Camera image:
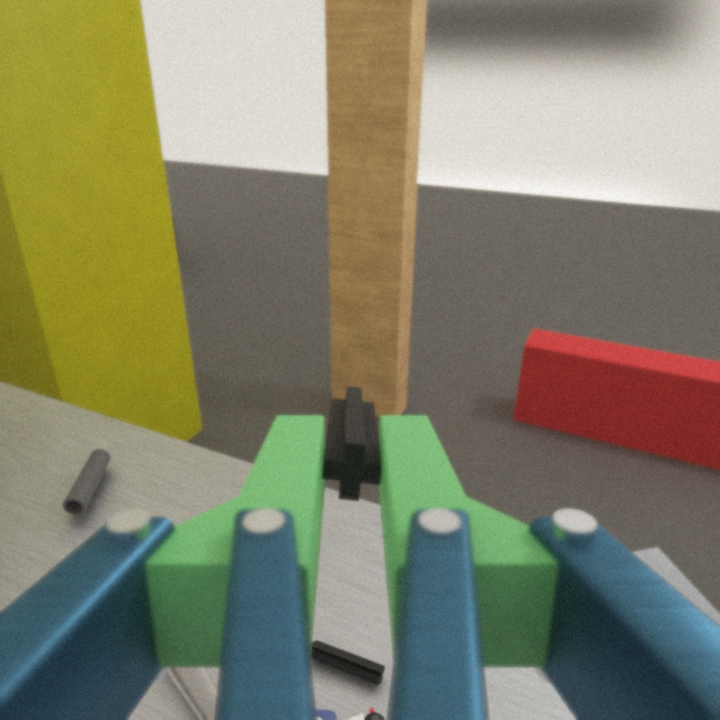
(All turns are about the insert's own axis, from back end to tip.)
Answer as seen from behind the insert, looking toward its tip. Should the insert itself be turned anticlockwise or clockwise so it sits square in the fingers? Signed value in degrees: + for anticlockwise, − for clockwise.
6
